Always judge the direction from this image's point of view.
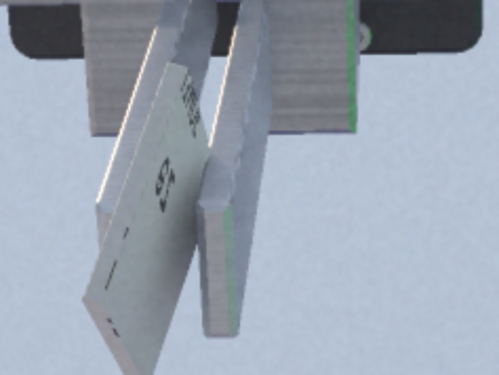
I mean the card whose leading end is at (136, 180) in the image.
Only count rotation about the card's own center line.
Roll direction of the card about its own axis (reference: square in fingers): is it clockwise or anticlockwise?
Clockwise
